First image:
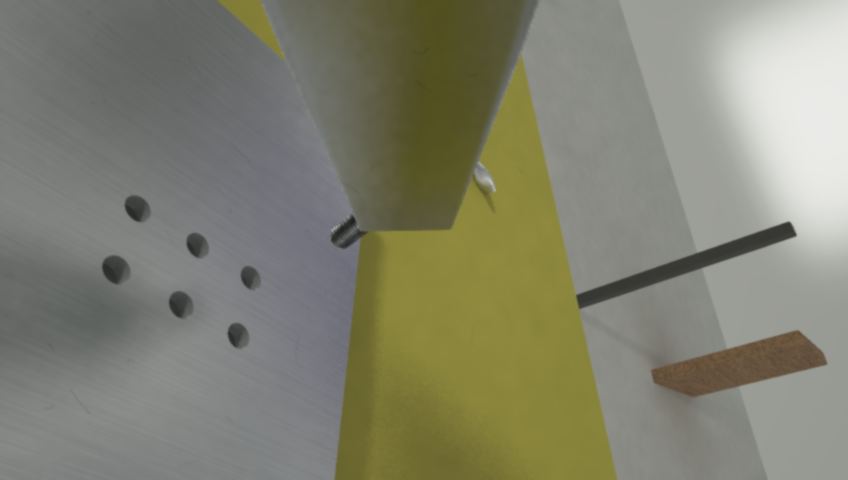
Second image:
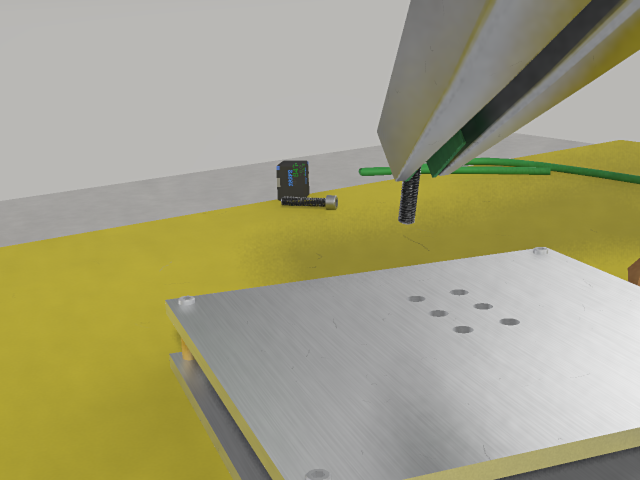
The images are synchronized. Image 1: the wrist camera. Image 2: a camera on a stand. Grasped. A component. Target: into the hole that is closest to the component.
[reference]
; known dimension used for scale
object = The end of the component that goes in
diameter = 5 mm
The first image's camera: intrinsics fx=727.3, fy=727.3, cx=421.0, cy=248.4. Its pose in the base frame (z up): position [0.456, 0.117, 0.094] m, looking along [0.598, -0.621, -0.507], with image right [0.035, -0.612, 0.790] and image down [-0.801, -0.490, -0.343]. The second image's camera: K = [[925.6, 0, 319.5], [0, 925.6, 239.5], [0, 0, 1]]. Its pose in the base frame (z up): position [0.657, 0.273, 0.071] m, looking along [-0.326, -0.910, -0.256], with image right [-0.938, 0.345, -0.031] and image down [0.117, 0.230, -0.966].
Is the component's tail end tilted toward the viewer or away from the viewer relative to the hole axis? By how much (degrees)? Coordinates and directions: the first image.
toward, 9°
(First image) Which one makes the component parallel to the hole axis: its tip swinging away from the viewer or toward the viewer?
toward
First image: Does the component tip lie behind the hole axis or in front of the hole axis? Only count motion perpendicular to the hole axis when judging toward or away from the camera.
behind
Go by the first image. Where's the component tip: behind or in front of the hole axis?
behind
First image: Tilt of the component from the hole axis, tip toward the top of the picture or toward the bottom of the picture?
down
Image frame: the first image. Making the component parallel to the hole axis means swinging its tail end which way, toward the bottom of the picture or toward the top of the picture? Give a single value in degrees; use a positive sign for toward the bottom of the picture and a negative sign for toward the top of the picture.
9
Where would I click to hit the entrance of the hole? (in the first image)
(250, 278)
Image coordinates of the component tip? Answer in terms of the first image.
(338, 239)
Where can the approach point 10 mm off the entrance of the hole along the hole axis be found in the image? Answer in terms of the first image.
(283, 262)
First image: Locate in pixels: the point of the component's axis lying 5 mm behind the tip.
(353, 228)
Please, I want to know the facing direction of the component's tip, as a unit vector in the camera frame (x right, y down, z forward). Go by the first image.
[-0.64, 0.43, 0.64]
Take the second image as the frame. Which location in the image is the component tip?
(406, 221)
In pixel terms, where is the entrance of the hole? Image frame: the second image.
(416, 298)
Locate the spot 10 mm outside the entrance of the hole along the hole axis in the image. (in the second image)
(415, 266)
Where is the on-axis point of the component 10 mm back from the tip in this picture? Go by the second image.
(409, 189)
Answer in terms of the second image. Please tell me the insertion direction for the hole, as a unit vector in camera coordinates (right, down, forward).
[0.03, 0.97, 0.26]
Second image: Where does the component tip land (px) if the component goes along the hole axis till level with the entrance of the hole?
(406, 297)
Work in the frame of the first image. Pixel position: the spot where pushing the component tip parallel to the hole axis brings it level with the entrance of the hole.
(260, 276)
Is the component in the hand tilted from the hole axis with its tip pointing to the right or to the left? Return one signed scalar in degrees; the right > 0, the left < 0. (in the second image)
-7
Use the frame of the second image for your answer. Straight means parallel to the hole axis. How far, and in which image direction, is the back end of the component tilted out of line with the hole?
7° to the right
